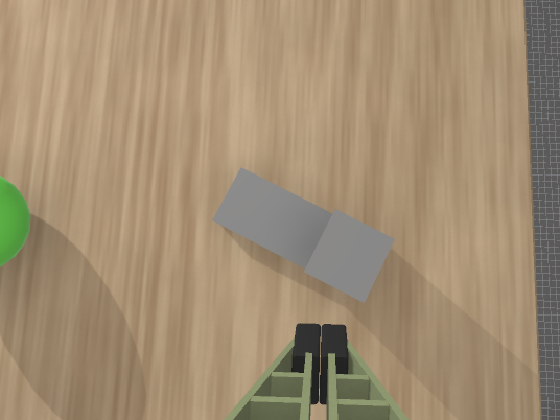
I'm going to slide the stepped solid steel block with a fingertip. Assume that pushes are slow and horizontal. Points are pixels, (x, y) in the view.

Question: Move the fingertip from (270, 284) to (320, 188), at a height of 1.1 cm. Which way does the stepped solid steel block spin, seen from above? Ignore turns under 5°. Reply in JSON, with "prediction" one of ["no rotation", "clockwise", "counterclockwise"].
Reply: {"prediction": "clockwise"}
